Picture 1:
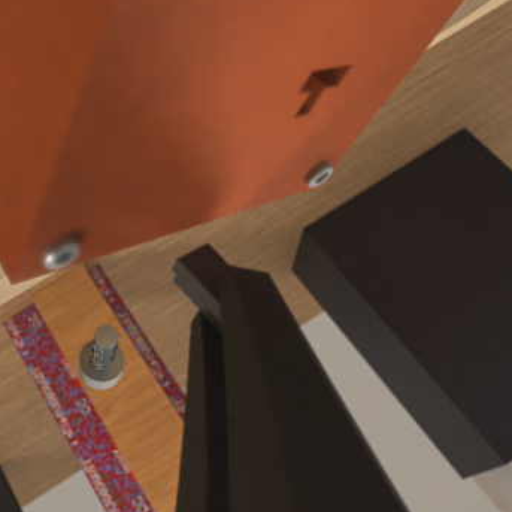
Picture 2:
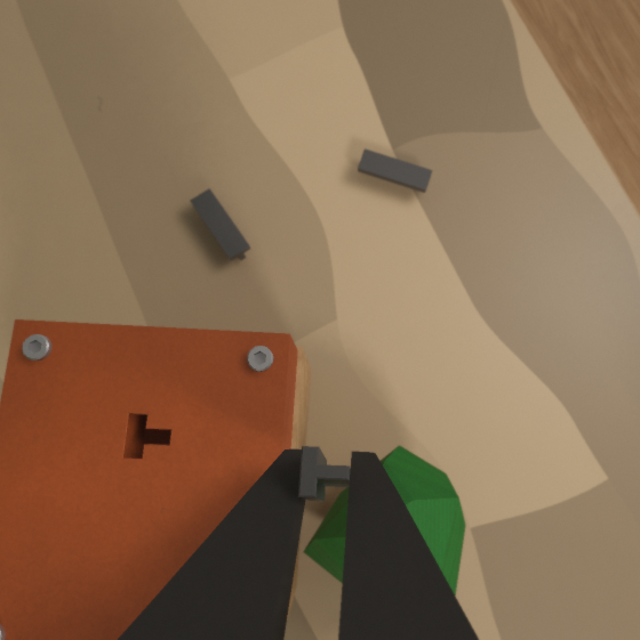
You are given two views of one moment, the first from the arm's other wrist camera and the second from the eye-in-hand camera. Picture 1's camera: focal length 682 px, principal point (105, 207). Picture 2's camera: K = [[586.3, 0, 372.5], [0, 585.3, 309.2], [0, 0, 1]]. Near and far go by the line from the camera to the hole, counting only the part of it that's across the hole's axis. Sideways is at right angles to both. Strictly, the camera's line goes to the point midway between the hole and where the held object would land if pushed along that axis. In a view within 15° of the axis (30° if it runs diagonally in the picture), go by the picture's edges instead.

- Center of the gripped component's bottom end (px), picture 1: (183, 264)
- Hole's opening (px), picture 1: (316, 92)
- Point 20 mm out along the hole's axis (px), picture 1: (421, 198)
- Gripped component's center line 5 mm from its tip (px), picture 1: (204, 285)
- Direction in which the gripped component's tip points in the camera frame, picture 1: [-0.62, -0.67, 0.41]
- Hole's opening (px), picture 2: (147, 436)
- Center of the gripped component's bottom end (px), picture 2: (331, 480)
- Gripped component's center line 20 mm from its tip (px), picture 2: (325, 473)
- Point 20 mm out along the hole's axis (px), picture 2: (108, 436)
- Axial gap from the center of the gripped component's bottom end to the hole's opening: 0.7 mm
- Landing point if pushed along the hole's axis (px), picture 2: (331, 480)
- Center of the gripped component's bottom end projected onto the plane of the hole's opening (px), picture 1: (181, 260)

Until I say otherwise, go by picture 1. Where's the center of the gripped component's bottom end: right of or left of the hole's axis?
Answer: Left

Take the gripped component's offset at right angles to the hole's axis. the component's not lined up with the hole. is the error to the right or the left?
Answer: to the left

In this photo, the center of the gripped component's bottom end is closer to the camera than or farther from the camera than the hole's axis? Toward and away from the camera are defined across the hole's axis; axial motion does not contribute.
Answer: Farther

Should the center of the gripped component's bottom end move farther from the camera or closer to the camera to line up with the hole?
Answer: Closer

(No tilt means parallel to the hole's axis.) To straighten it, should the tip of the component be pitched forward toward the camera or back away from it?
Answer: The tip should be pitched back away from the camera.

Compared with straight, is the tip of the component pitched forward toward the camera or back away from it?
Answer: The tip is pitched forward toward the camera.

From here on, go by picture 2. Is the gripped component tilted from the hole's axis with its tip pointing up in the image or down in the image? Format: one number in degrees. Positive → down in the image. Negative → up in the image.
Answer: 7.2
